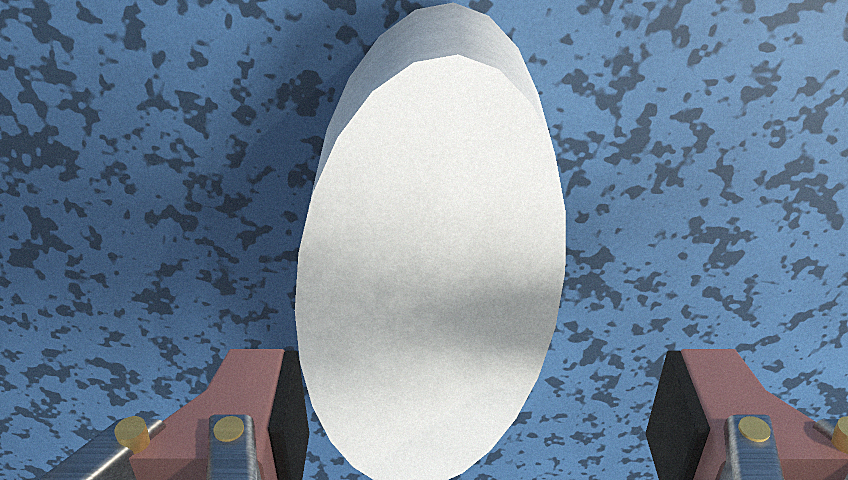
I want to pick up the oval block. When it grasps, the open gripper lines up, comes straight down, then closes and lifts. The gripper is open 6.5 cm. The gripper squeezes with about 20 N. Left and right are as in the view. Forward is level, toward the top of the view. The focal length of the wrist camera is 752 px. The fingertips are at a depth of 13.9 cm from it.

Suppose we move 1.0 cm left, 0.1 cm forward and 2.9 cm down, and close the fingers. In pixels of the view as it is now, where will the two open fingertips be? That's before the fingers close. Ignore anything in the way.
[274, 289] and [576, 289]

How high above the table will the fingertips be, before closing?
1.4 cm

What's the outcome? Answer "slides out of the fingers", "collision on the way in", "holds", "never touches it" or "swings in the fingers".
holds

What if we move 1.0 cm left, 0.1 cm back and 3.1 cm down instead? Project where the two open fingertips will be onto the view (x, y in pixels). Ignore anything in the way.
[275, 287] and [572, 287]

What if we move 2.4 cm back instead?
[315, 474] and [633, 474]

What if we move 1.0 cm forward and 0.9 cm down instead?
[305, 319] and [653, 319]

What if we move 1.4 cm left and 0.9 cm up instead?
[218, 432] and [589, 432]

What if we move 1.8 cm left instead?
[205, 392] and [555, 392]

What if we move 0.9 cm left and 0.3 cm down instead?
[261, 380] and [605, 380]

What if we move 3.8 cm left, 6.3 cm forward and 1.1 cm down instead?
[17, 42] and [458, 41]
